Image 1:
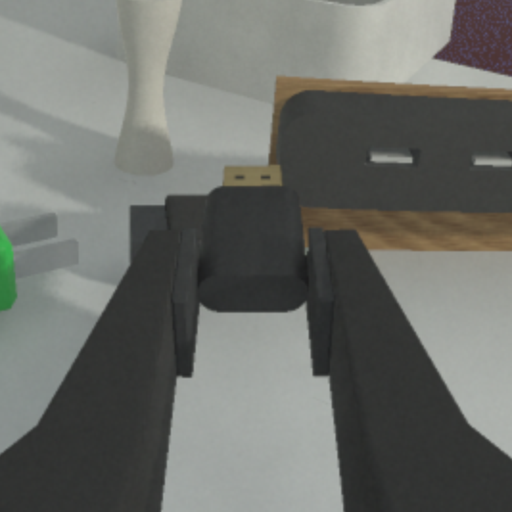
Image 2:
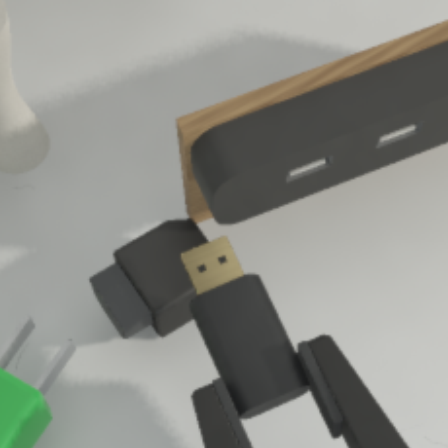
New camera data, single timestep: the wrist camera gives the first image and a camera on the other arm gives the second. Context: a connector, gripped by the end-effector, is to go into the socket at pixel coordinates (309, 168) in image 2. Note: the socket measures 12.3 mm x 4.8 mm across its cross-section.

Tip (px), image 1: (252,174)
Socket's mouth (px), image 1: (393,157)
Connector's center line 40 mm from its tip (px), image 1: (252,285)
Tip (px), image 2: (204,247)
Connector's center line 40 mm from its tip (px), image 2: (271,393)
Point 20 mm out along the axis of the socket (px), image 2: (343,236)
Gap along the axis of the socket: 8.8 mm
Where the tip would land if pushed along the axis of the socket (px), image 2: (189,217)
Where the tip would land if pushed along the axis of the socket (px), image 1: (252,156)

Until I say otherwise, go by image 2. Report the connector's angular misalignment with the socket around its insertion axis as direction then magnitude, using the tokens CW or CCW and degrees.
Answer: CCW 5

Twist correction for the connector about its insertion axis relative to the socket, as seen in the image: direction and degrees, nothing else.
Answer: clockwise 5°

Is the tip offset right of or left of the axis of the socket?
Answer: Left

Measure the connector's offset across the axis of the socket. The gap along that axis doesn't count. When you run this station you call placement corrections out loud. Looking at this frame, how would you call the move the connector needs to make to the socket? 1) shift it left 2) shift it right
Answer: 2

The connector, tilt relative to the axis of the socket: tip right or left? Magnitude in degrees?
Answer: 0 degrees

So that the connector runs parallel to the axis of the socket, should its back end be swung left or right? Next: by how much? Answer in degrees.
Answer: 0 degrees
